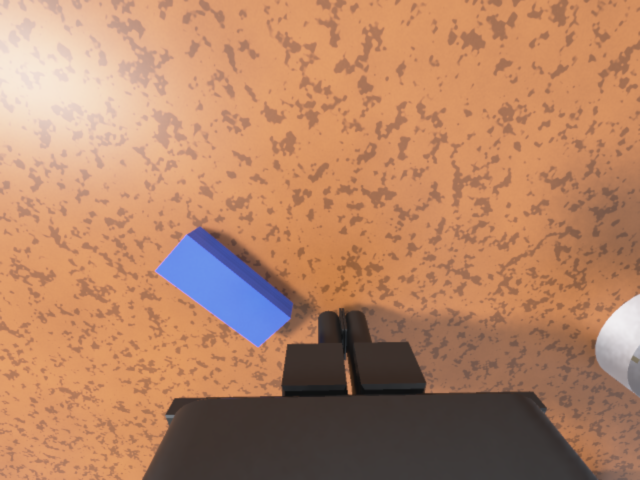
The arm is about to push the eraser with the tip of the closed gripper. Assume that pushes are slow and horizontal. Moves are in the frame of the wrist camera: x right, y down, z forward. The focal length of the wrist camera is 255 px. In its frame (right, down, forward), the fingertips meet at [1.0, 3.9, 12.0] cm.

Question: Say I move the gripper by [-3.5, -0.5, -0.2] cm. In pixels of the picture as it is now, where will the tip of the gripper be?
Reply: [264, 313]

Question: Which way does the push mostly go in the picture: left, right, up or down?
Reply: left

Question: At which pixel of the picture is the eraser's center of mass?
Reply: [229, 288]

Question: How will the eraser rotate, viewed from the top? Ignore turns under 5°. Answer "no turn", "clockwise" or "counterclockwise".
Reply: clockwise
